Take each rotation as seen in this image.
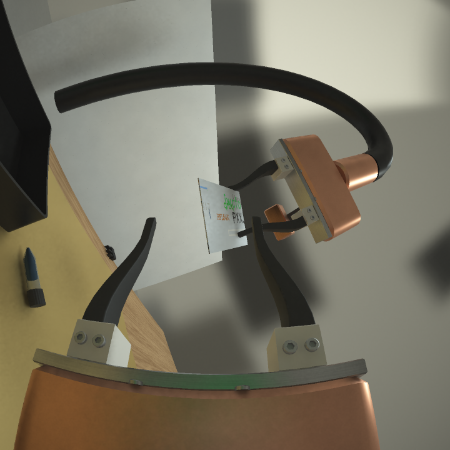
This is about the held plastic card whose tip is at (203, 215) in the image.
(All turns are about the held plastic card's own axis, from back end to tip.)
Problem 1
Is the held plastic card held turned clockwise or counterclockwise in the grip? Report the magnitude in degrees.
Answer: 16° clockwise

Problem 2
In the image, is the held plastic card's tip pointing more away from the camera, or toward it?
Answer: toward
